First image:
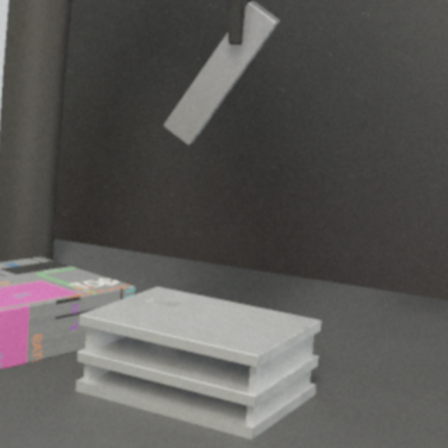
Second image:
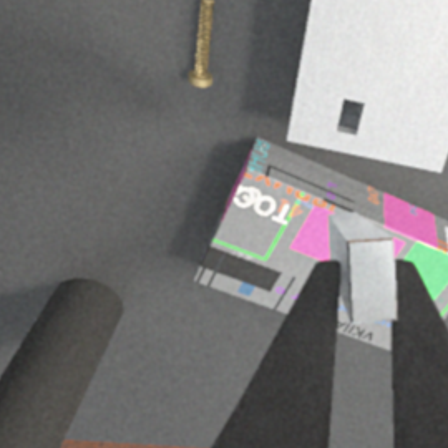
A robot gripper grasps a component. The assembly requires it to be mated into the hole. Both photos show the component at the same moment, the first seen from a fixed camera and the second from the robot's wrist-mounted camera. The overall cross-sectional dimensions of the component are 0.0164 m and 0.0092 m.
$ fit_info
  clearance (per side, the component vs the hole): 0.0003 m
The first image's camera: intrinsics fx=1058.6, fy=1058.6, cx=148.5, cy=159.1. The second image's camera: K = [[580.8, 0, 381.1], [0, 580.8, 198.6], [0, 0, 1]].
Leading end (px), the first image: (178, 133)
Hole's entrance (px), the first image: (163, 302)
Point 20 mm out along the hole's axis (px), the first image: (165, 264)
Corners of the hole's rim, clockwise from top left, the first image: (144, 301), (153, 297), (181, 303), (172, 307)
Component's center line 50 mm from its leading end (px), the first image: (233, 56)
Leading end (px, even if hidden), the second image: (342, 238)
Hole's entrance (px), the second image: (350, 117)
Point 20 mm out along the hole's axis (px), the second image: (348, 139)
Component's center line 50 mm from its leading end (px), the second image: (358, 260)
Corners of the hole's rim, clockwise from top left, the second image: (343, 98), (365, 103), (356, 135), (336, 131)
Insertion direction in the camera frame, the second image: [-0.01, -0.58, 0.81]
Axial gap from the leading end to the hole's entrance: 89.0 mm
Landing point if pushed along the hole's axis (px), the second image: (352, 111)
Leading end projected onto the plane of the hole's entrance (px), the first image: (167, 303)

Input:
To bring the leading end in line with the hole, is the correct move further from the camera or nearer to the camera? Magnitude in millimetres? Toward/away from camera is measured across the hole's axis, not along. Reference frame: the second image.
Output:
Further, 2.8 mm

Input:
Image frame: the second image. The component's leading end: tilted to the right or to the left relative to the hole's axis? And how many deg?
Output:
Left, 5 degrees

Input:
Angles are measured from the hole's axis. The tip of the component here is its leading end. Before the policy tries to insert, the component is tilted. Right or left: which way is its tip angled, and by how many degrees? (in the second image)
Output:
Left, 5 degrees

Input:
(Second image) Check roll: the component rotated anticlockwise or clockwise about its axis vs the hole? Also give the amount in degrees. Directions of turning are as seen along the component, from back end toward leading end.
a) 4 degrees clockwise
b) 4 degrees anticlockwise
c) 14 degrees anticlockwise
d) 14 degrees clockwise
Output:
c

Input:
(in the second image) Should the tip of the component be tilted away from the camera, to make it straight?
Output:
No

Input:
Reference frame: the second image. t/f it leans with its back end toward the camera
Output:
true
